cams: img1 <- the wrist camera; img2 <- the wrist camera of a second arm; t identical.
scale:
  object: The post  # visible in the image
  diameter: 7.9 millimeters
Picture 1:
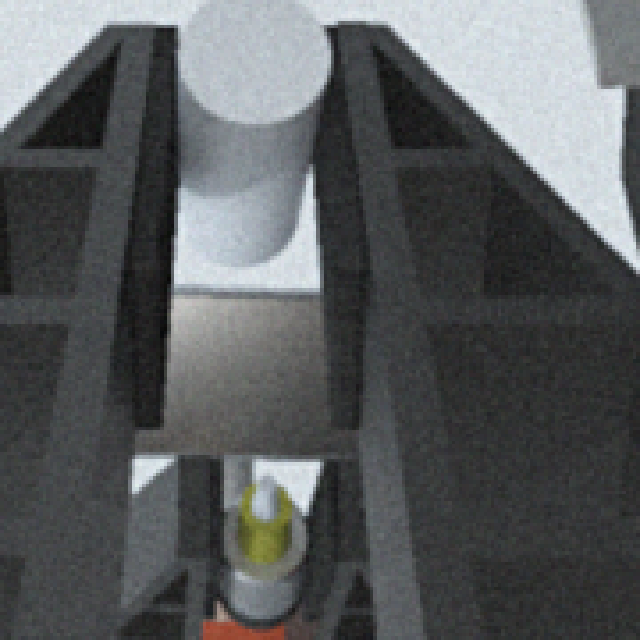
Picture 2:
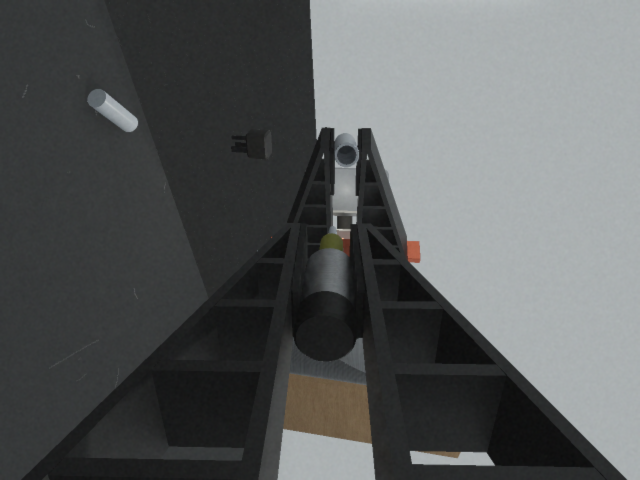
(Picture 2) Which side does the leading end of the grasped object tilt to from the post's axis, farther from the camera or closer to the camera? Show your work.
Leading end at (346, 155)
30 mm back along its center line: (345, 145)
If it were straight, that would be at (346, 139)
The difference has a component of 5.7 px farther from the camera
At about 1.88 px/mm, that's 5.7 / 1.88 = 3.0 mm
Its tail end leans asin(3.0 / 30) = 6° that way, so its leading end points closer to the camera
Answer: Closer
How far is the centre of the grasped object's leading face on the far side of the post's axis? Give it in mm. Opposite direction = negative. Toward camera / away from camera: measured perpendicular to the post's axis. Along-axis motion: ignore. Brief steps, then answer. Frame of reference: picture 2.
Leading end at (346, 155), post at (332, 229)
Gap along the axis ≈ 66.9 mm
Pushed straight on, it lands at (345, 211)
Its miss has a component of 18.8 px closer to the camera
Scale that way ≈ 2.73 px/mm
Offset = 18.8 / 2.73 = 6.9 mm
Answer: -6.9
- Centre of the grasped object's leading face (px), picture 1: (239, 211)
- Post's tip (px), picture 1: (268, 484)
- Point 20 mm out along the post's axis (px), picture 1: (271, 435)
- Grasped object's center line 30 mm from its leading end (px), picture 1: (252, 78)
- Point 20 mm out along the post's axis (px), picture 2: (334, 206)
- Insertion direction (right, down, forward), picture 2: [-0.06, 0.45, -0.89]
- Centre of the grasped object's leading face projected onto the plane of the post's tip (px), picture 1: (236, 433)
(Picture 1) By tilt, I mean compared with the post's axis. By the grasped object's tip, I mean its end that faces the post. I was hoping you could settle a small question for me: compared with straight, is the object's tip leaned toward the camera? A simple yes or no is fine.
No
